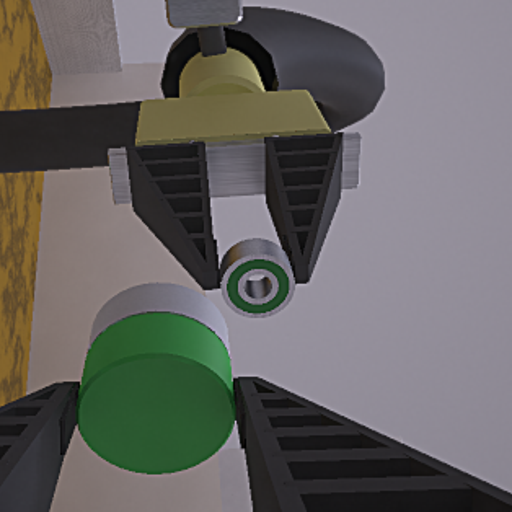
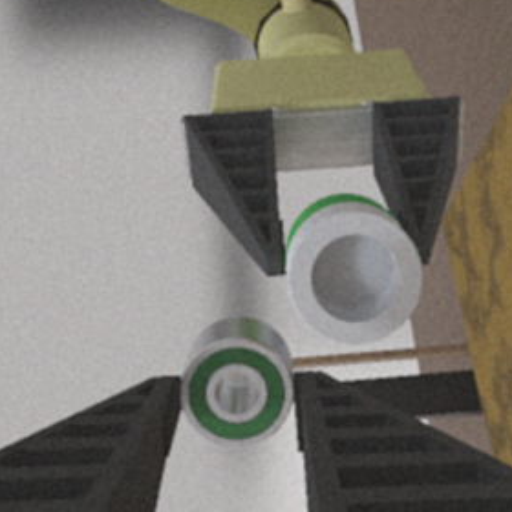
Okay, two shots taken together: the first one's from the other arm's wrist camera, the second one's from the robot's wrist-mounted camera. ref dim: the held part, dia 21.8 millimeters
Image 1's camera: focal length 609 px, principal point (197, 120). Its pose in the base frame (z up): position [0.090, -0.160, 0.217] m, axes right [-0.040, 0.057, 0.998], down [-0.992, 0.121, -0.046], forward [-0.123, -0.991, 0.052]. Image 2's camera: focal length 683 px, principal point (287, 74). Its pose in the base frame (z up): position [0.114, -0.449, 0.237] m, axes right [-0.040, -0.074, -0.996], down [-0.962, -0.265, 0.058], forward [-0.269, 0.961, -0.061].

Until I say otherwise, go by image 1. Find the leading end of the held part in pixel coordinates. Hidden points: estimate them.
(258, 286)
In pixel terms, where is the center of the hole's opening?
(159, 338)
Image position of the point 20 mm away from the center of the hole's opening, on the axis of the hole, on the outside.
(161, 287)
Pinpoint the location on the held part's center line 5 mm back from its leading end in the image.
(256, 277)
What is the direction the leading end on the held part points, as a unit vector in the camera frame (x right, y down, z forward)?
[0.02, 0.31, -0.95]
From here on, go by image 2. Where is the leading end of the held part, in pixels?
(239, 368)
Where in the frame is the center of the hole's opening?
(355, 278)
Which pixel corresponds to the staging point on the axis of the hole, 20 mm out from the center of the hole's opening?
(366, 307)
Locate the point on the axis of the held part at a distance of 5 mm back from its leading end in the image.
(238, 381)
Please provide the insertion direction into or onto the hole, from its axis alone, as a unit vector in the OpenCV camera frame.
[-0.02, -0.02, 1.00]
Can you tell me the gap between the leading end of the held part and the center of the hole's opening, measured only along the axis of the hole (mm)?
28.8 mm
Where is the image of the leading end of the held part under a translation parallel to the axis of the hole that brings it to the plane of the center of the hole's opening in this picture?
(244, 315)
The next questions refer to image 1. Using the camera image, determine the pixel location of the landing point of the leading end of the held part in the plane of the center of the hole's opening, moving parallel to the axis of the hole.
(271, 358)
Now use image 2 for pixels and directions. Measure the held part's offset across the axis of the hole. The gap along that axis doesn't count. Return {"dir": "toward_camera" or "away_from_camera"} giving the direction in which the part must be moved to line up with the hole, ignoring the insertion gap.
{"dir": "toward_camera"}
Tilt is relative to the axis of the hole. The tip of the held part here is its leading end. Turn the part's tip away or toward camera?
away
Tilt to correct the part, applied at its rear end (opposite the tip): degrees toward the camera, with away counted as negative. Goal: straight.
3°
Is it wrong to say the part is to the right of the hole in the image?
Yes
